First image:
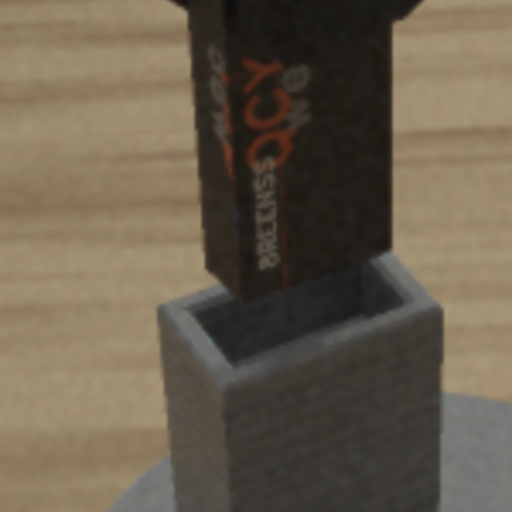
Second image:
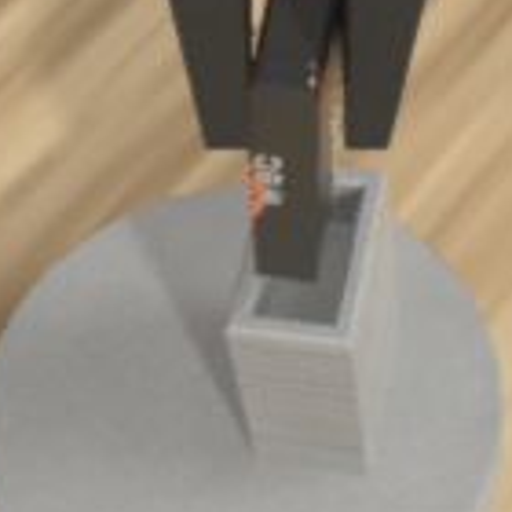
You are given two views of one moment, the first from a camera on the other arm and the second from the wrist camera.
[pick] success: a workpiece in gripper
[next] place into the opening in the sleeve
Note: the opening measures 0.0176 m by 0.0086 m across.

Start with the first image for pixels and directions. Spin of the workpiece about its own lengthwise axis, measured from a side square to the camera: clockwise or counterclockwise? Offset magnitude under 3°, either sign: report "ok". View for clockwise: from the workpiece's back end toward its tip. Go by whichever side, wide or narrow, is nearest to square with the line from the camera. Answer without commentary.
Counterclockwise

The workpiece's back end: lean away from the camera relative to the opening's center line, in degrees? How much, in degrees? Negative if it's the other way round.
+6.6

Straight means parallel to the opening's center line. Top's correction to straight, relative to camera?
6.6° toward the camera.

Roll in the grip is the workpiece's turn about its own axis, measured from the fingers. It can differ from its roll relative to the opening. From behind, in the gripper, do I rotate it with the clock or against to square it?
against
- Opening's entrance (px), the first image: (299, 304)
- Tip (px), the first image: (299, 266)
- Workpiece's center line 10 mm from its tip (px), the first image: (295, 164)
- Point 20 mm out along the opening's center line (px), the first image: (292, 116)
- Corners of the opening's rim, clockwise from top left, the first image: (190, 309), (361, 246), (408, 299), (234, 365)
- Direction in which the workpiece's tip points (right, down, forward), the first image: [0.03, 0.71, 0.70]
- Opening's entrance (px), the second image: (307, 246)
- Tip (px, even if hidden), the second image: (297, 217)
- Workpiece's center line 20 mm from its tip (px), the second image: (297, 110)
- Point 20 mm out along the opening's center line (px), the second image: (289, 133)
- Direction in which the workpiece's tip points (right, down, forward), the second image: [0.00, 0.52, 0.86]
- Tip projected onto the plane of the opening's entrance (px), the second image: (301, 243)
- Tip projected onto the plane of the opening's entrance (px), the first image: (301, 310)

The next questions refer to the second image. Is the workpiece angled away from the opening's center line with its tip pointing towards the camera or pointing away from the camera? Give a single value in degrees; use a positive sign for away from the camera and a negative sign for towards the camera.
+4.7

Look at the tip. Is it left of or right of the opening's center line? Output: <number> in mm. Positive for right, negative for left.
-1
